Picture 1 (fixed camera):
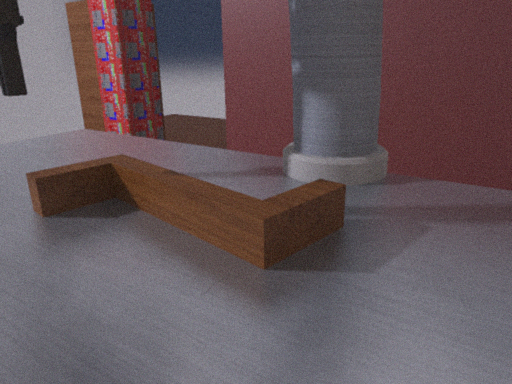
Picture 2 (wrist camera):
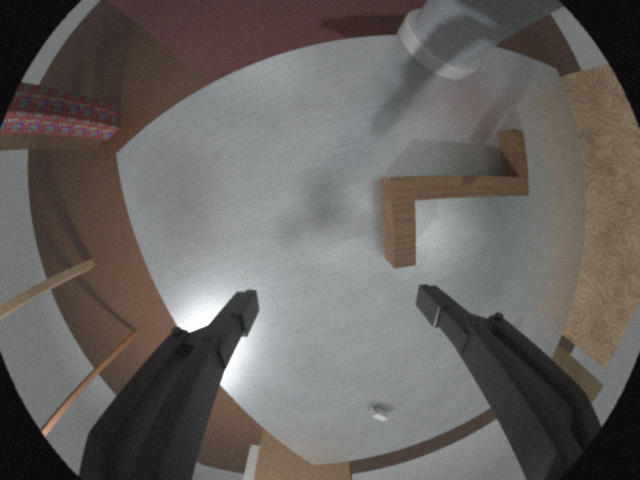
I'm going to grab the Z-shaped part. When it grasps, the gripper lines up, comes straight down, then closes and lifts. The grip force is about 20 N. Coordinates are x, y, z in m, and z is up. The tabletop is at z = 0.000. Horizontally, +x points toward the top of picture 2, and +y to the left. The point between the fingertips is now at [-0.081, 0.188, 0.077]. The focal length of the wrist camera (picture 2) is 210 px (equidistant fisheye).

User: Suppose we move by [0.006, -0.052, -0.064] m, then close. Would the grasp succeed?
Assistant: Yes

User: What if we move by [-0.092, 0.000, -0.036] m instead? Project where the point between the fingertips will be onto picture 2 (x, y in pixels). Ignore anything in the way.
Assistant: [331, 367]

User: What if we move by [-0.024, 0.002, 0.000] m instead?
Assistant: [335, 336]

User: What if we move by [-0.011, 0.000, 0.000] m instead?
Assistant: [339, 317]

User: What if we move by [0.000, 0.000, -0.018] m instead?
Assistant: [337, 285]
